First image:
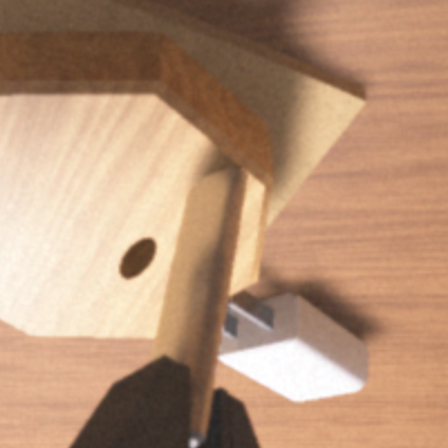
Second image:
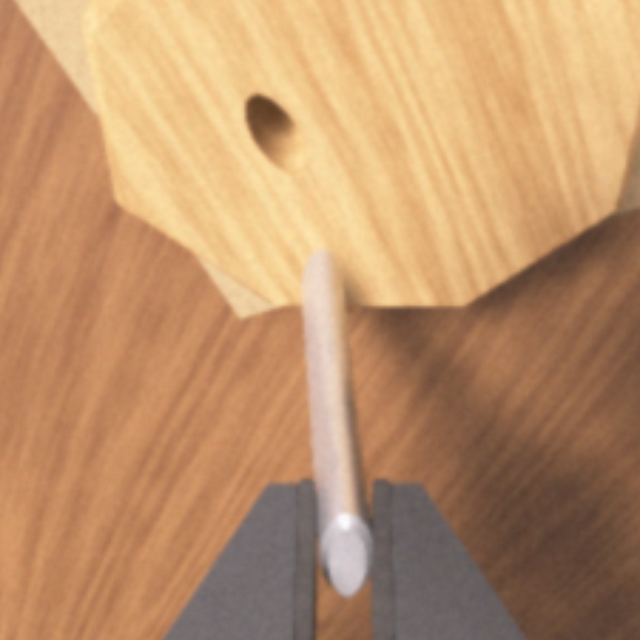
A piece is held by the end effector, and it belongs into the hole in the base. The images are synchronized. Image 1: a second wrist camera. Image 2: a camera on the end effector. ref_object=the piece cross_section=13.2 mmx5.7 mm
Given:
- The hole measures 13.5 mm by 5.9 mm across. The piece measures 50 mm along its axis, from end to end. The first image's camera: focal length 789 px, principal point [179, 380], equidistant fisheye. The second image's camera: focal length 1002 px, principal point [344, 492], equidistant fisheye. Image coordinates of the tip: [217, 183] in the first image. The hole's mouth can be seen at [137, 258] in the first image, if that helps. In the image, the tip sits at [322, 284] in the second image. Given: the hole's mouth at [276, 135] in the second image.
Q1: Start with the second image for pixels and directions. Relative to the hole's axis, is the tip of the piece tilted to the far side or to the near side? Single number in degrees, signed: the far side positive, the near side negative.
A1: 8.5
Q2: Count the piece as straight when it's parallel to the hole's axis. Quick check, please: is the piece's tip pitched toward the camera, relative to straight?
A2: No
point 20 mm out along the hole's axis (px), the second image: [265, 238]
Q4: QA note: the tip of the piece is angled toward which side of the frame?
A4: Left
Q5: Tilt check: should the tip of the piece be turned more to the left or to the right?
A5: right
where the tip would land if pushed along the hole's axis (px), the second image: [322, 280]
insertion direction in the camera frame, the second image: [0.01, -0.82, 0.57]
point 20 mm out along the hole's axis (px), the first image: [133, 344]
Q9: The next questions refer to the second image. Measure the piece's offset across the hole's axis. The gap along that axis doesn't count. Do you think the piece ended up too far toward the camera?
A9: No
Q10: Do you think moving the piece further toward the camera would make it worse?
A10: No
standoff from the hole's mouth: 1.0 mm
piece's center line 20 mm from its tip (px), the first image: [199, 274]
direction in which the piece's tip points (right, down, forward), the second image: [-0.07, -0.73, 0.68]
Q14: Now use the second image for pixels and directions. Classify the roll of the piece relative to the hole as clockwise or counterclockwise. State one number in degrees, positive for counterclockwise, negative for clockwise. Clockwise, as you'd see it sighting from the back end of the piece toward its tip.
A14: -22.6
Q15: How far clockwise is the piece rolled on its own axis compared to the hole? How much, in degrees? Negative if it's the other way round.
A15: 22.6
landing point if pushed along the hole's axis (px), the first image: [217, 179]
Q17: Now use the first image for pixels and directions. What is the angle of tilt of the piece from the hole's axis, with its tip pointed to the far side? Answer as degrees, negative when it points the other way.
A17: -2.5
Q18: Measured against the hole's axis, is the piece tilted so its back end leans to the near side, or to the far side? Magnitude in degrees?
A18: far side, 2.5°
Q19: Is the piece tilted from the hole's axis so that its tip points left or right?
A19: right
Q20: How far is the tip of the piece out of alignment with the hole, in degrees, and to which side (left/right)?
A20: 9.0 degrees, right
